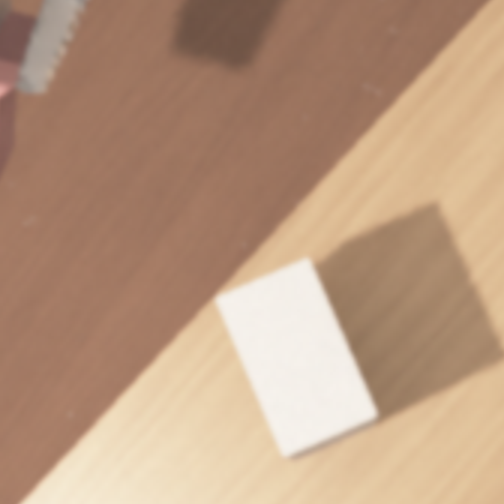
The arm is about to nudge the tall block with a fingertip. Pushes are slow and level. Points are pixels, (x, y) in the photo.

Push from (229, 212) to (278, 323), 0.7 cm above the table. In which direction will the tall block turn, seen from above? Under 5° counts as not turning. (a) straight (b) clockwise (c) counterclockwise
a
